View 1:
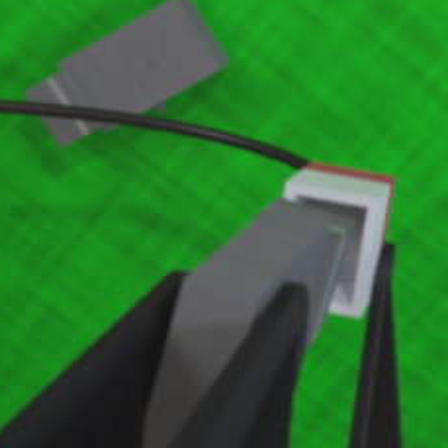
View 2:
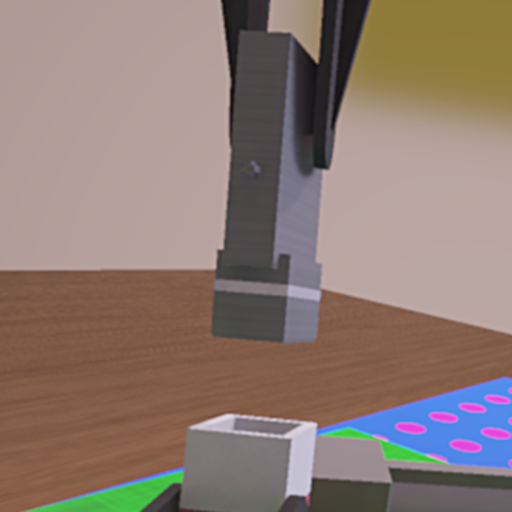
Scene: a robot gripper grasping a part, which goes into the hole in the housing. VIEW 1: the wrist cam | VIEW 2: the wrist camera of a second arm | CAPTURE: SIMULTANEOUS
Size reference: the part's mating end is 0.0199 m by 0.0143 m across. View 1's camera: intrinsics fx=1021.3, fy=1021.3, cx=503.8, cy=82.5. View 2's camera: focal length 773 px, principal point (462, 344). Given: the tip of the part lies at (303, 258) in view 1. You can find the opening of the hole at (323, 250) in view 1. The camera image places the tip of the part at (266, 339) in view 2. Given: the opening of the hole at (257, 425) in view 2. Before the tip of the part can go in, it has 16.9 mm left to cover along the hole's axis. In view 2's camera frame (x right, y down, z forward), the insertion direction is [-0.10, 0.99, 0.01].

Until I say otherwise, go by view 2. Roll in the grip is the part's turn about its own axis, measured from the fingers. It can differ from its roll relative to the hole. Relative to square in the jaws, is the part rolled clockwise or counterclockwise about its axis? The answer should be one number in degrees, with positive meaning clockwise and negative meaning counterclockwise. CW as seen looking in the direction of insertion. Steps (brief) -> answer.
Across its tip, its midline runs from (233, 336) to (299, 342)
Square in the fingers, that would run from (231, 336) to (300, 342)
So it's rolled about 11° clockwise
Final answer: 11

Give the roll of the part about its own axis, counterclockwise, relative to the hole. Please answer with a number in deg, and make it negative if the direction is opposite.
-7

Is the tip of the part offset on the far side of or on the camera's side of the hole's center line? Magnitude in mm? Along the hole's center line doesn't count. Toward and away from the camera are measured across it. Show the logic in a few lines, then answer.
View 2: tip at (266, 339), hole at (257, 425)
View 1: tip at (303, 258), hole at (323, 250)
Let g be the gap along the axis, d the offset away from view 2's camera, and s the offset to the right in view 2
s ≈ 0.1 mm
In view 2 it looks 17.1 mm out along the axis: 0.99 g + 0.13 d = 17.1
In view 1 it looks 3.3 mm out along the axis: 0.32 g - 0.7 d - 0.64 s = 3.3
Solving: g = 16.9 mm, d = 2.9 mm
Final answer: far side, 2.9 mm

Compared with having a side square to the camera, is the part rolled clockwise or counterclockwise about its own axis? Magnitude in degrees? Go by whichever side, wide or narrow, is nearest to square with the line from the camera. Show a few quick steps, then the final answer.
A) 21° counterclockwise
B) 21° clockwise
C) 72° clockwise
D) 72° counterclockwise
Across its tip, its midline runs from (233, 336) to (299, 342)
Square to the camera, that would run from (231, 337) to (301, 342)
So it's rolled about 21° clockwise
Final answer: B

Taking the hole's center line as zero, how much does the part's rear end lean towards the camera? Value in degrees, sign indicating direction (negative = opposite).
1

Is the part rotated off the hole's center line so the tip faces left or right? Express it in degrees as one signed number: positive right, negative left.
1

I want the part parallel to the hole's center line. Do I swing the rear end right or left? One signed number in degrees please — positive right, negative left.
1
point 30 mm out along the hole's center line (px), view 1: (287, 295)
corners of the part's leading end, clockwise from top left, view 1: (282, 198), (353, 220), (325, 317), (254, 295)
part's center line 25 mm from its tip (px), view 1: (265, 302)
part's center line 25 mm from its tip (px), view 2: (276, 214)
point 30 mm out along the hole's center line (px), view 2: (272, 273)
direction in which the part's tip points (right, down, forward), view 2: [-0.08, 1.00, 0.02]
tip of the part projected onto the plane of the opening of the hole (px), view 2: (257, 423)
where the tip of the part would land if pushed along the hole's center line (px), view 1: (322, 235)

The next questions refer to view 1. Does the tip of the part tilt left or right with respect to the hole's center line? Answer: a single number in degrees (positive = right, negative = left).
1
